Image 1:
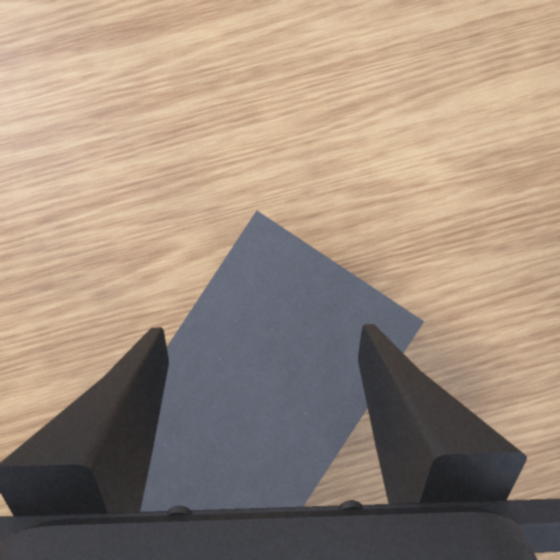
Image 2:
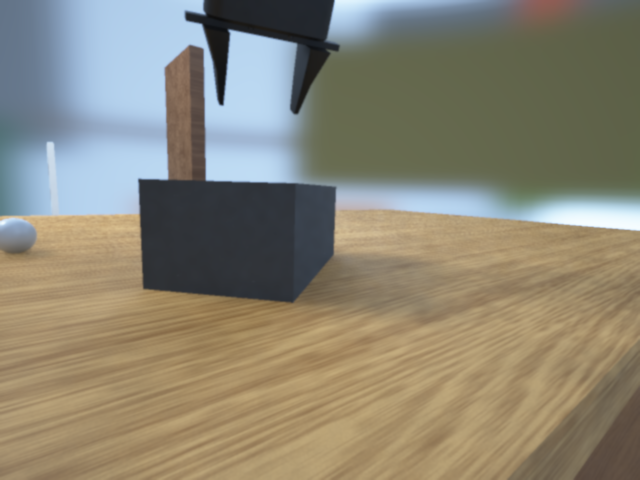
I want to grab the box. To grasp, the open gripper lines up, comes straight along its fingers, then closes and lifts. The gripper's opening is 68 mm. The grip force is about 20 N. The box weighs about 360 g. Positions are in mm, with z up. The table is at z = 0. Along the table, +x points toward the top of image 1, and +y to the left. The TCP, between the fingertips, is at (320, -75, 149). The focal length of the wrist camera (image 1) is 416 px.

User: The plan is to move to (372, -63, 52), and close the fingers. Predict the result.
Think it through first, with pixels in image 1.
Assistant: Open fingertips: (183, 225) and (300, 224)
Their height above the table: 52 mm
Way in: a finger hits the box at (306, 264).
Answer: A finger hits the box on the way in.
